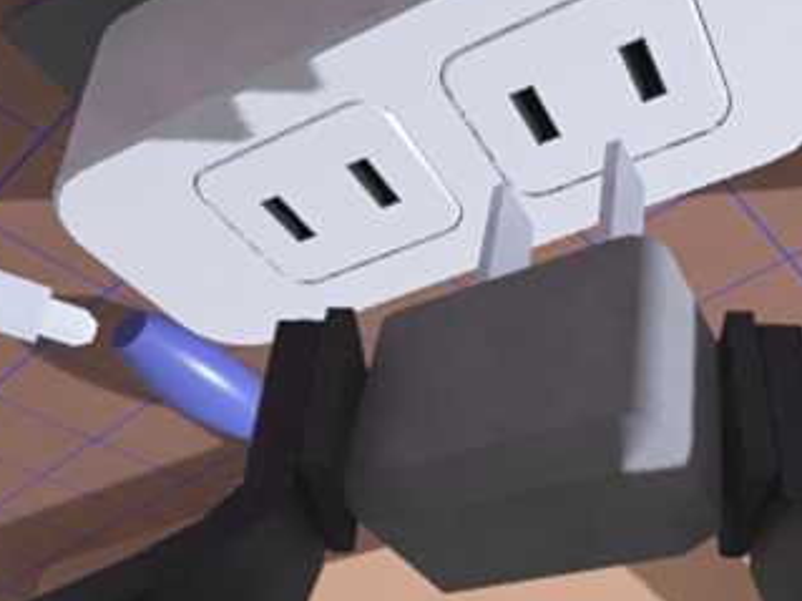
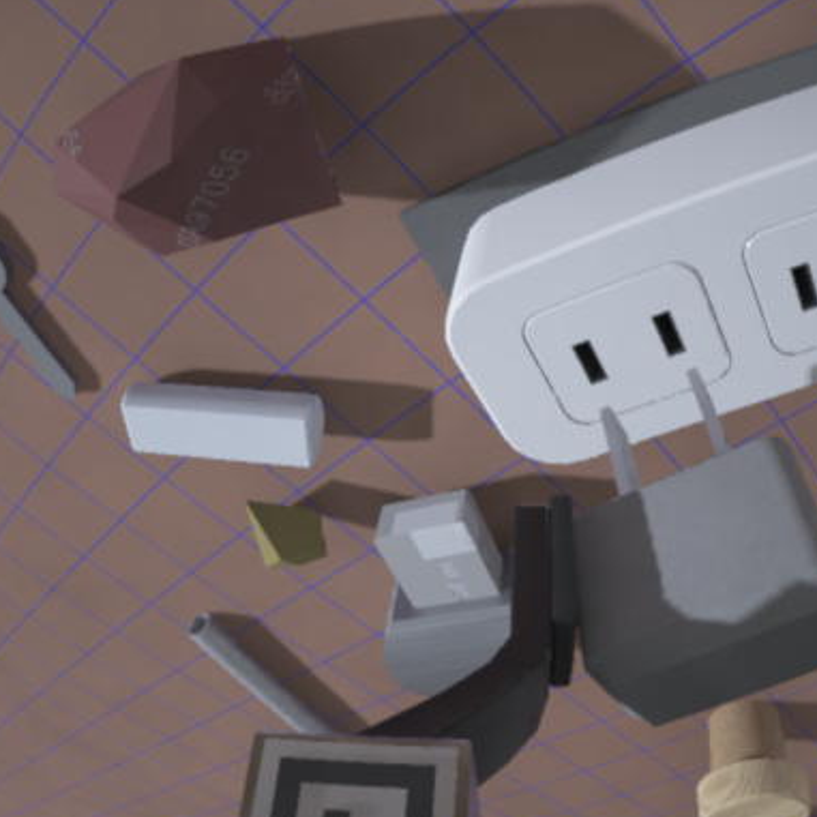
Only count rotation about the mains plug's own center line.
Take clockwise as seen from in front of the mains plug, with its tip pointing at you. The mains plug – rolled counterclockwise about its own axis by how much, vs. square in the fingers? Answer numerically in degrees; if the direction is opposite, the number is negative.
-28

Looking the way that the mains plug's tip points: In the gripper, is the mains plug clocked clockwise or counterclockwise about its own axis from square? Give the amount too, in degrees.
Counterclockwise, 28 degrees

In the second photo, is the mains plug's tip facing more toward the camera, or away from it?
Away
